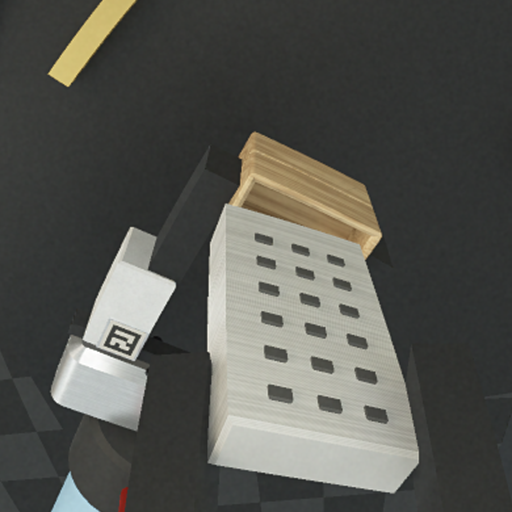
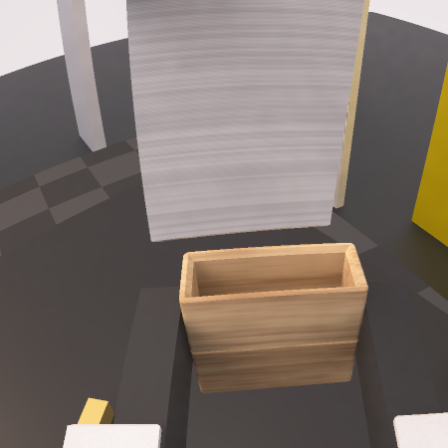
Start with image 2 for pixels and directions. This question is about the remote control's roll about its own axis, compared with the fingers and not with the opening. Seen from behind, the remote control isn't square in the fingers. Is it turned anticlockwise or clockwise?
clockwise

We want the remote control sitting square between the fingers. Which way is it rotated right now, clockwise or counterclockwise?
Right now it's rotated clockwise, by 25°.

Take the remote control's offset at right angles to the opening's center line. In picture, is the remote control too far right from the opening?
No

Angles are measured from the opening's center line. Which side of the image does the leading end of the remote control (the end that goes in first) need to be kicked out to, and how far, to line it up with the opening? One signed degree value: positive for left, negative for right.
-3°

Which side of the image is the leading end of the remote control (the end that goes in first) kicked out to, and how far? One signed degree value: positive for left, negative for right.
3°

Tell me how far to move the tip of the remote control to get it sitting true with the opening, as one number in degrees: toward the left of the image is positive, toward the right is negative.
-3°

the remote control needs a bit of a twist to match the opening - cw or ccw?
cw
